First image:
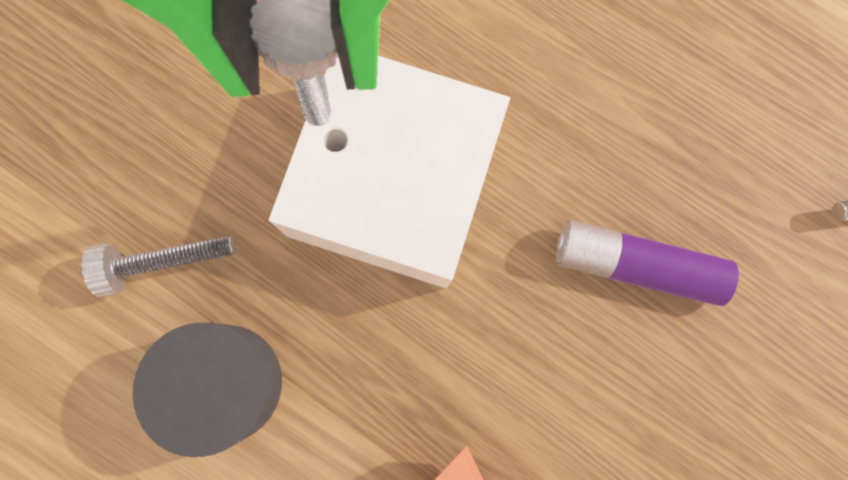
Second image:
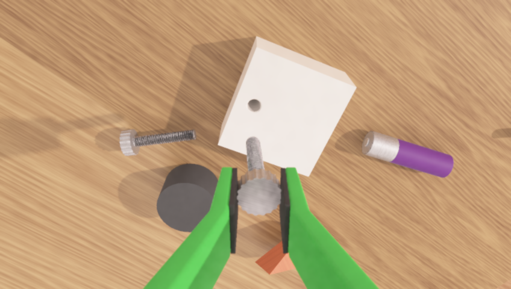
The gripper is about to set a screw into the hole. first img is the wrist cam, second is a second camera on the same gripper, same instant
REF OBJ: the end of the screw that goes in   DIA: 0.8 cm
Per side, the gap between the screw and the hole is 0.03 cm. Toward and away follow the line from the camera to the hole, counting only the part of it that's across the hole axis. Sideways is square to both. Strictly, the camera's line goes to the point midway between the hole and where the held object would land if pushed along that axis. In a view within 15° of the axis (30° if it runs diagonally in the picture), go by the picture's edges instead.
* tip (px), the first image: (317, 114)
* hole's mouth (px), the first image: (335, 139)
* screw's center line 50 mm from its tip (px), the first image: (297, 28)
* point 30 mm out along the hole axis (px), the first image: (323, 108)
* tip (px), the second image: (252, 142)
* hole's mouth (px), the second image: (254, 105)
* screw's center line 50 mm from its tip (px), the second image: (259, 193)
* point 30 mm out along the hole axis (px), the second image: (253, 124)
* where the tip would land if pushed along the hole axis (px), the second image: (253, 114)
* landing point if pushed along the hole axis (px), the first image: (334, 155)

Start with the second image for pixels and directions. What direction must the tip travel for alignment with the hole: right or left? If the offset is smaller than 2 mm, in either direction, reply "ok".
ok

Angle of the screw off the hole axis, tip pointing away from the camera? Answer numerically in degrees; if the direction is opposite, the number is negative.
0

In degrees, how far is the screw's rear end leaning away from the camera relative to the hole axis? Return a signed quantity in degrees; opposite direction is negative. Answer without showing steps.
0

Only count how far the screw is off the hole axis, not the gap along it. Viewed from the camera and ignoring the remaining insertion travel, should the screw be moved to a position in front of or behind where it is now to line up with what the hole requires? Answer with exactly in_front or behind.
in_front

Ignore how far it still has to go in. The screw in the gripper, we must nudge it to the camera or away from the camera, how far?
To the camera, 5.8 mm.

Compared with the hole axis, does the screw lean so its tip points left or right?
left

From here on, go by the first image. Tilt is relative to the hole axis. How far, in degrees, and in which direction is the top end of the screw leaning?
3° to the right
